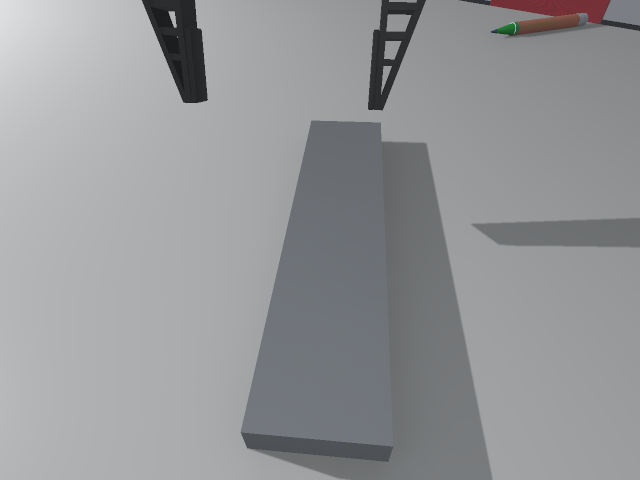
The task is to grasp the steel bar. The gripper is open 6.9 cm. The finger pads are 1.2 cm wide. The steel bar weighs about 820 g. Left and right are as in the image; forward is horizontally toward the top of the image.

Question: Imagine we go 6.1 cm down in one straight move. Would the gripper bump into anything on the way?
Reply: Yes
